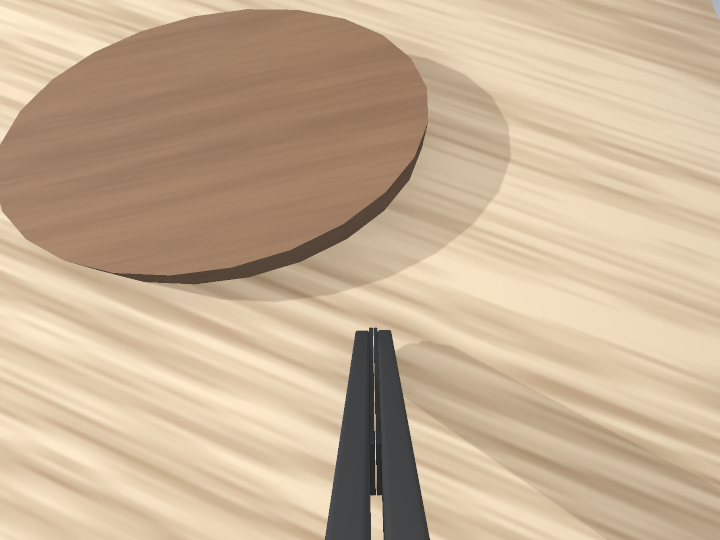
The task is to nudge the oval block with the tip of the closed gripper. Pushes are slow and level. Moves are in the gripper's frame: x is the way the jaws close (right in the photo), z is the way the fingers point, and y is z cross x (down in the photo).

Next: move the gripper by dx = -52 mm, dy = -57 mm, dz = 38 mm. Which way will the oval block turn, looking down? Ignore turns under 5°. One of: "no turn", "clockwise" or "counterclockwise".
no turn

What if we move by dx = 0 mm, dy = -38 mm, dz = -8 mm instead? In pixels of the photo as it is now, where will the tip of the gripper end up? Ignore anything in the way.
(371, 232)

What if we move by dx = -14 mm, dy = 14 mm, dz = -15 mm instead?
(324, 423)
